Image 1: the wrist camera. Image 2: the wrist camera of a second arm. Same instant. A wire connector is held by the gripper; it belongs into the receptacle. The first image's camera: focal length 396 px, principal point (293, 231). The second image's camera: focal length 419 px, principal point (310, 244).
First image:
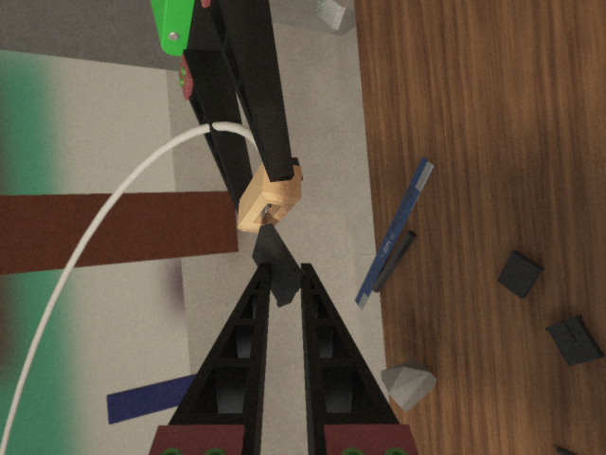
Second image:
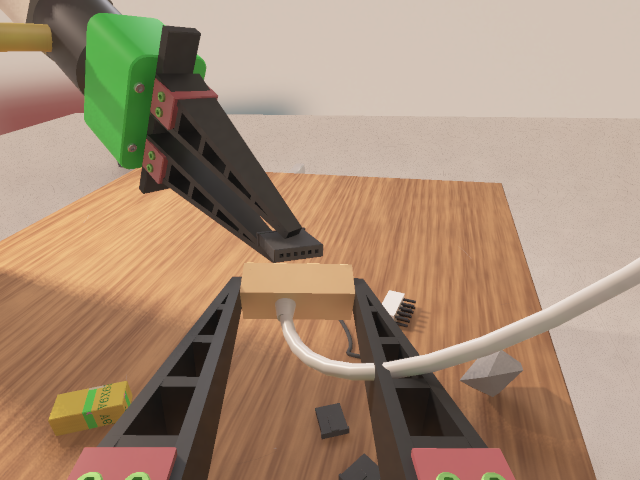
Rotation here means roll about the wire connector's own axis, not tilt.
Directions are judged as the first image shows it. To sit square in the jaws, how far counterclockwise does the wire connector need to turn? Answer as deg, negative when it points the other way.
+14
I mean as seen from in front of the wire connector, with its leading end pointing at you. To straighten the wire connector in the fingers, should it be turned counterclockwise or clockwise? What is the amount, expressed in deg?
14 degrees clockwise
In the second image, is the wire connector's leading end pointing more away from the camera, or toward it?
Toward
